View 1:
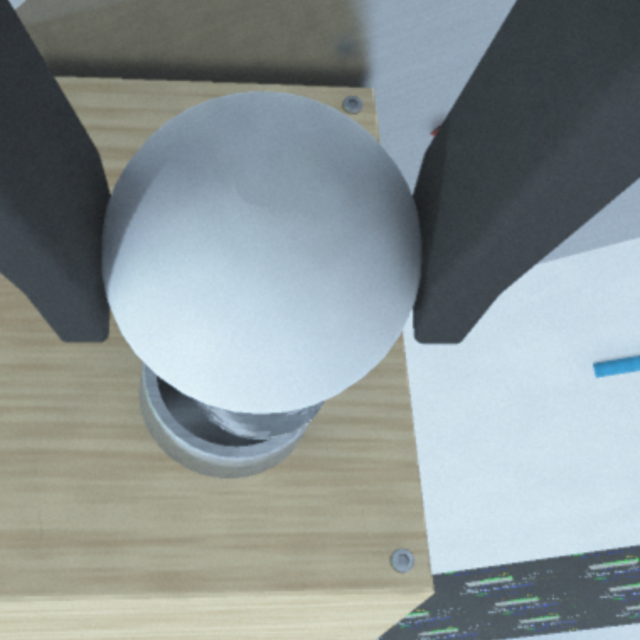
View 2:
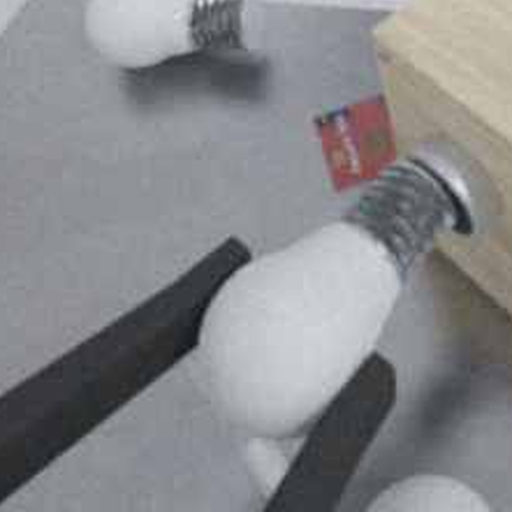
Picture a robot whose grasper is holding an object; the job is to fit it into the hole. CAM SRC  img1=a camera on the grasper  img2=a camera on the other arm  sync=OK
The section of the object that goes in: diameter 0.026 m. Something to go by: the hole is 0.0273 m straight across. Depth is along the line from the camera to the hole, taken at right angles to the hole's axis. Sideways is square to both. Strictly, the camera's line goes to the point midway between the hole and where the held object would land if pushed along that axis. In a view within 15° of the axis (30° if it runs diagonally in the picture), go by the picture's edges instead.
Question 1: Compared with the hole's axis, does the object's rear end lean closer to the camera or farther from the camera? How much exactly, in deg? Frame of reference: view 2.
8.3° closer
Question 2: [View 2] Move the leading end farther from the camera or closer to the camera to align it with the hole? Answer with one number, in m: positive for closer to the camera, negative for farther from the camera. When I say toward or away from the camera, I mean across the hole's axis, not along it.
0.0016
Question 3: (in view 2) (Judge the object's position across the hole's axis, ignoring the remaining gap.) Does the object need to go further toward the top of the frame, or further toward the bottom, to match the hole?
Further toward the bottom
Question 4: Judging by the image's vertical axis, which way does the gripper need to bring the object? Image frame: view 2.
Down
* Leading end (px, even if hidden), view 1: [260, 371]
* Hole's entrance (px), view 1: [233, 373]
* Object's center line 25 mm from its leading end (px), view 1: [260, 323]
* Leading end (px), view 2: [422, 192]
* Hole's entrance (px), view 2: [439, 197]
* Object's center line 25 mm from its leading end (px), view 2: [365, 256]
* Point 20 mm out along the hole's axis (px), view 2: [387, 245]
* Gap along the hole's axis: 0.0022 m
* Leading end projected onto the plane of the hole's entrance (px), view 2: [428, 187]
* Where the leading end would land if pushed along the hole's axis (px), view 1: [258, 375]
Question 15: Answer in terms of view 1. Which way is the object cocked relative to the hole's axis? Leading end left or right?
Right
